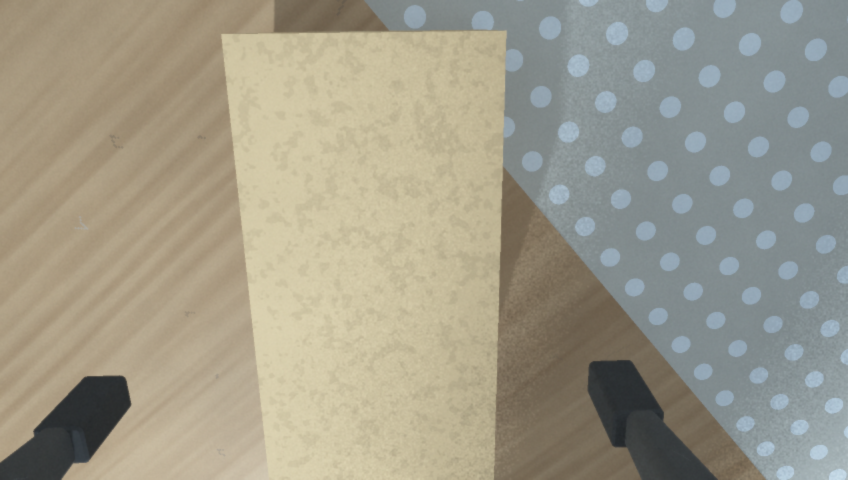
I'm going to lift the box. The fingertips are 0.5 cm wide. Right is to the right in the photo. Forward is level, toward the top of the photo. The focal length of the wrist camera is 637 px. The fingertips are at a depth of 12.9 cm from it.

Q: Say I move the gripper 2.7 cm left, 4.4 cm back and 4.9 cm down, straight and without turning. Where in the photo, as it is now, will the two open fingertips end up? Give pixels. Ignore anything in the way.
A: (133, 429) and (444, 420)

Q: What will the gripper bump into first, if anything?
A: The box

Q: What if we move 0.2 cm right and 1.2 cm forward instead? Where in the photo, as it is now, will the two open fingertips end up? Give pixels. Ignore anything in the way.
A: (129, 338) and (600, 324)

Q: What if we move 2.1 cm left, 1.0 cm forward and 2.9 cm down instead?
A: (88, 291) and (472, 279)
